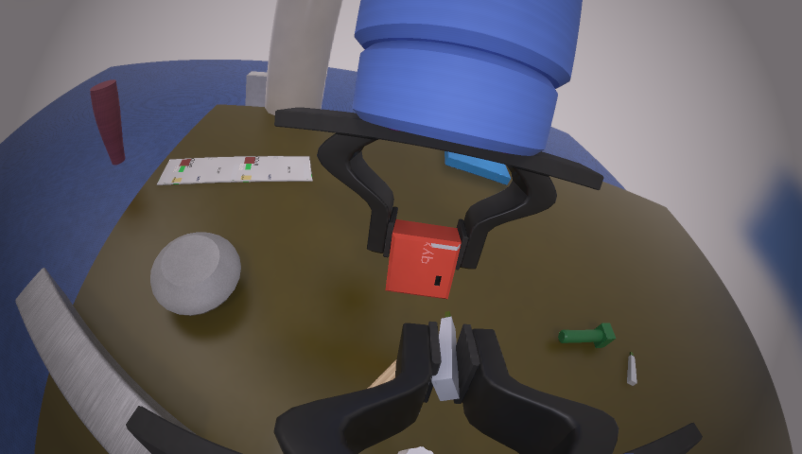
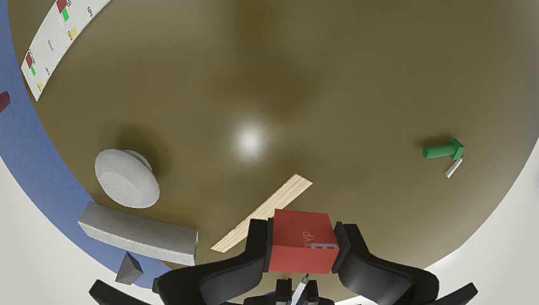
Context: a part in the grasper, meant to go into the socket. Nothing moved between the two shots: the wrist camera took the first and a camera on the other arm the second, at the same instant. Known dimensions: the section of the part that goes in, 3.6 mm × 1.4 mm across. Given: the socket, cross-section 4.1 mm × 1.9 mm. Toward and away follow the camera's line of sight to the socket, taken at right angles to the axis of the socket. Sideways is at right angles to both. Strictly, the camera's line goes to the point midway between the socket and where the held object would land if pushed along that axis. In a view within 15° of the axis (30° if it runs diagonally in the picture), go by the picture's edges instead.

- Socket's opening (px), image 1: (437, 280)
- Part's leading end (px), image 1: (448, 315)
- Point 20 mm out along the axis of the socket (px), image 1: (440, 312)
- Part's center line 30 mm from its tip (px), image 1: (445, 387)
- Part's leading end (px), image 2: (307, 275)
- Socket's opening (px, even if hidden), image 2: (310, 249)
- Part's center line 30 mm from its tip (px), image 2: (292, 303)
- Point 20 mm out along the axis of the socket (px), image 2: (302, 275)
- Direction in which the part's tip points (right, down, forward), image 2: [0.19, -0.95, -0.26]
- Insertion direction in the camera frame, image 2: [0.10, -0.96, -0.28]
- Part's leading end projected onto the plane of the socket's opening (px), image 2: (316, 249)
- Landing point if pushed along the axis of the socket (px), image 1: (445, 282)
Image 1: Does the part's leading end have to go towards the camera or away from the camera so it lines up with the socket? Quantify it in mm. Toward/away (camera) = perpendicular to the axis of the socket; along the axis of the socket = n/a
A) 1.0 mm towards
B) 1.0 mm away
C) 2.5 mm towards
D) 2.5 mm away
A
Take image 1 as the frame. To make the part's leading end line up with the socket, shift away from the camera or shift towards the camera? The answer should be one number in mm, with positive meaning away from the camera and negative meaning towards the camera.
-1.0
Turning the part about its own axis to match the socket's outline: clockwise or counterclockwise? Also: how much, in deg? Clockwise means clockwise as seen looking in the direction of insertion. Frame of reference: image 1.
Hard to tell from this view: somewhere between 33 deg clockwise and 4 deg clockwise. A closer look or another angle would help.
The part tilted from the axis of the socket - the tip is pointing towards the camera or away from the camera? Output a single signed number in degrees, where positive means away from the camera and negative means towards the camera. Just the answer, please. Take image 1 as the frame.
3
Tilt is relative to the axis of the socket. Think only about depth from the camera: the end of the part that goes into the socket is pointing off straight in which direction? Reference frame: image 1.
Away from the camera
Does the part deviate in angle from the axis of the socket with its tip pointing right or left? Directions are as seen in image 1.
Right
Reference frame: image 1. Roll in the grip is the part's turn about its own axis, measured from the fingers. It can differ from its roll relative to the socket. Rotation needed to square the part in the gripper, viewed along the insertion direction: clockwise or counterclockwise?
Clockwise
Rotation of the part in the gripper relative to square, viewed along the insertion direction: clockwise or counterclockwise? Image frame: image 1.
Counterclockwise
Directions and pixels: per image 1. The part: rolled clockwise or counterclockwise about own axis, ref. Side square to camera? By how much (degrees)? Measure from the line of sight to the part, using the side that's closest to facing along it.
Hard to tell from this view: somewhere between 12 deg counterclockwise and 41 deg counterclockwise. A closer look or another angle would help.
